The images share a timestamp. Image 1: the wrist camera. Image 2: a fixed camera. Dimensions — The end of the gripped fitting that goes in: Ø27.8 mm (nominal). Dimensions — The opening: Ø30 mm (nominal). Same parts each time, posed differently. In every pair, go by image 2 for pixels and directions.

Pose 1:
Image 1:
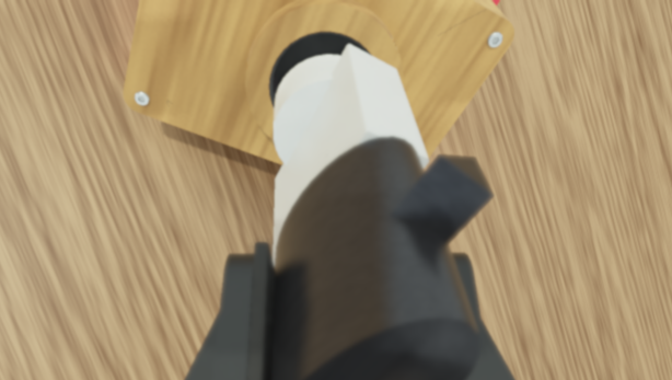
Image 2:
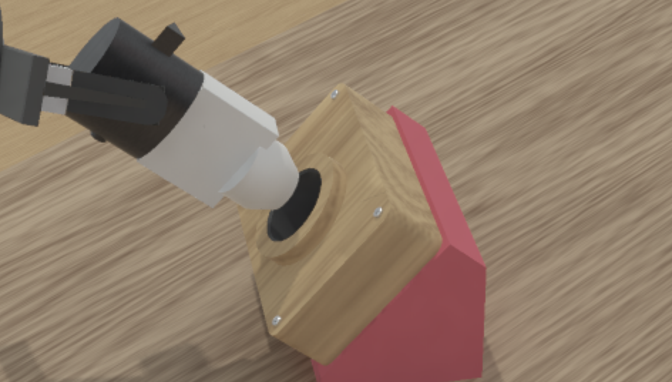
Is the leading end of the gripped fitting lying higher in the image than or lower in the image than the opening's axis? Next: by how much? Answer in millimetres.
3 mm higher
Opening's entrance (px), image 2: (293, 204)
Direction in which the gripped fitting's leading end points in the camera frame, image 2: [0.75, 0.44, 0.49]

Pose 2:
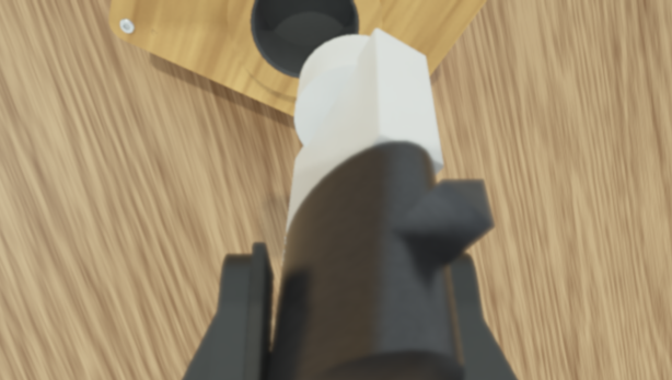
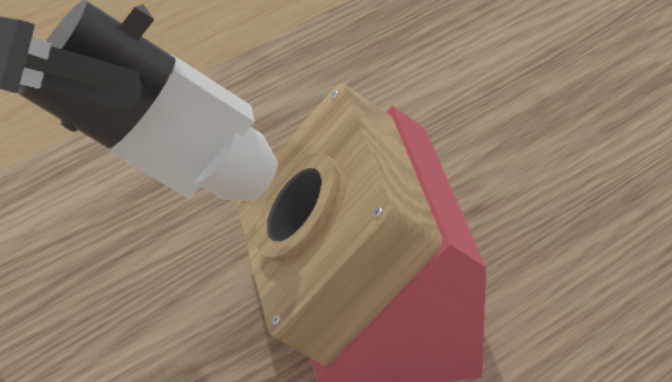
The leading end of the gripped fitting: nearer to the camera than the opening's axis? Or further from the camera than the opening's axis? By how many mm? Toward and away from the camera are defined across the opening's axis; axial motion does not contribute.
13 mm nearer
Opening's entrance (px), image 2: (293, 204)
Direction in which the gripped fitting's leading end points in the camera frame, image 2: [0.77, 0.45, 0.44]

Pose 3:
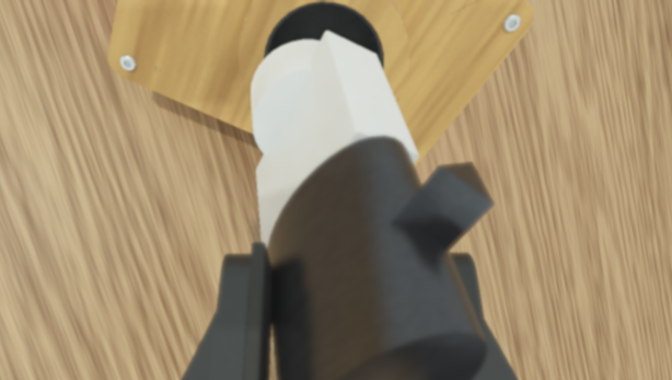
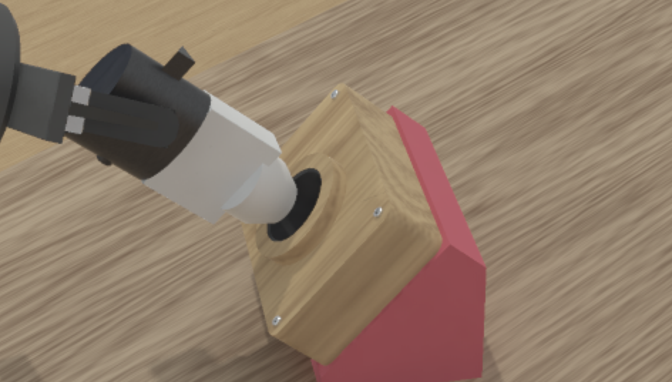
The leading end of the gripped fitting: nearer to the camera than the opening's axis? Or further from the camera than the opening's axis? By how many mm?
6 mm further
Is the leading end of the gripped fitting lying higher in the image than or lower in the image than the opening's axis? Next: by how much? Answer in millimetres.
2 mm lower
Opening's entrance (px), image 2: (293, 204)
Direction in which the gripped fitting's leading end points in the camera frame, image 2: [0.70, 0.38, 0.60]
